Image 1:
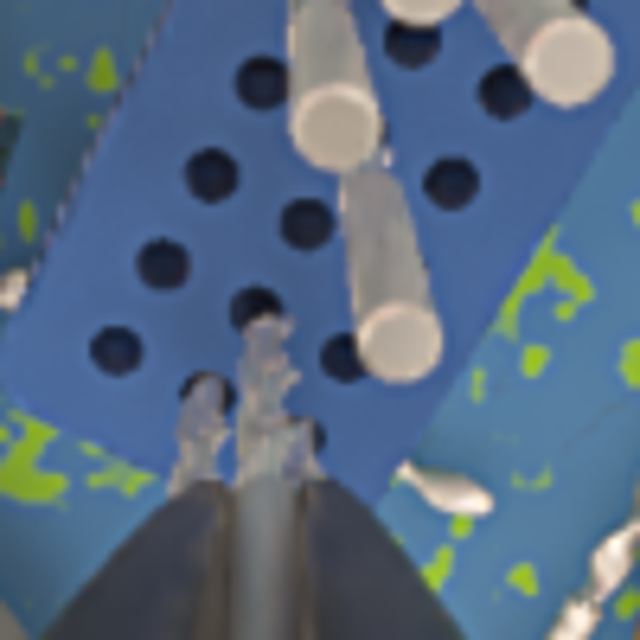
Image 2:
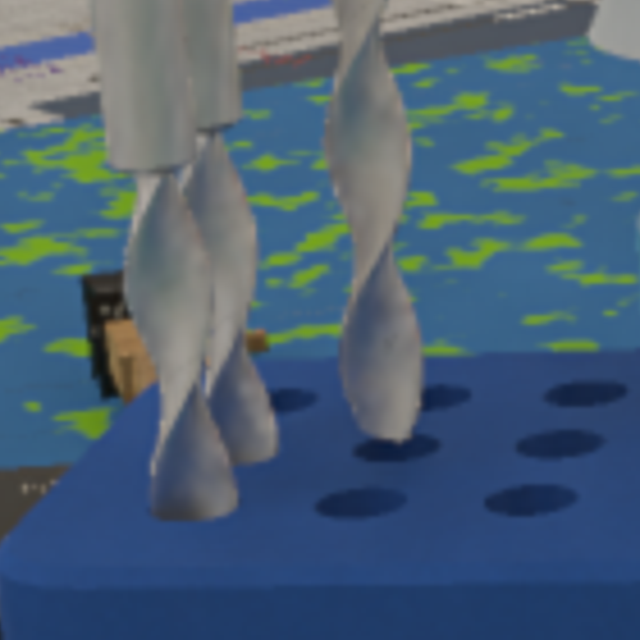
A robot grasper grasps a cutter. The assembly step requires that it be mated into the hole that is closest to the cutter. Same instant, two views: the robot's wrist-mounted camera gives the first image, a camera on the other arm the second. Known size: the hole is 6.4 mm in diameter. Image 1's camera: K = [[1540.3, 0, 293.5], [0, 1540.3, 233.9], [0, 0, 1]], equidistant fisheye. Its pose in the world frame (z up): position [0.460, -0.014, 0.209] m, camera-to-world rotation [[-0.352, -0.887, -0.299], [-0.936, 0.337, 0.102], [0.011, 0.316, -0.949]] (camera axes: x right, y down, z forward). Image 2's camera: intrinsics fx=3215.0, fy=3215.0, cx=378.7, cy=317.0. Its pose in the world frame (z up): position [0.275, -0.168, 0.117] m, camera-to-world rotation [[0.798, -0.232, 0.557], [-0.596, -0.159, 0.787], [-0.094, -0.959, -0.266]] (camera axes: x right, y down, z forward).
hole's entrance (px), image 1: [256, 312]
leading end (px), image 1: [269, 327]
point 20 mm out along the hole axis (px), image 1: [253, 384]
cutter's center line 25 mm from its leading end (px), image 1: [267, 416]
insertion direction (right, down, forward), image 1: [-0.01, -0.32, 0.95]
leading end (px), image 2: [385, 429]
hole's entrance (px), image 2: [396, 448]
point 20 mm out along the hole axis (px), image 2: [370, 175]
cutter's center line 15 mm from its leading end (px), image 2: [372, 223]
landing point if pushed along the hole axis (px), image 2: [387, 456]
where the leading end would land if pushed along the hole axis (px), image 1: [270, 321]
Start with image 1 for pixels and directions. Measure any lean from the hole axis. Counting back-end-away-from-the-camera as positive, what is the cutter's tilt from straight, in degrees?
-2.0 degrees
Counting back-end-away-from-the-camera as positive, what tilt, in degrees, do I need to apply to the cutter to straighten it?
2.0 degrees
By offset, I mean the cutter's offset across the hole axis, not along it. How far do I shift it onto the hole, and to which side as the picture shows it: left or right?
1.6 mm to the left
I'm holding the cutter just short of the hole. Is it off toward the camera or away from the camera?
It's off away from the camera.
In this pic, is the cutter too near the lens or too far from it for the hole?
Too far
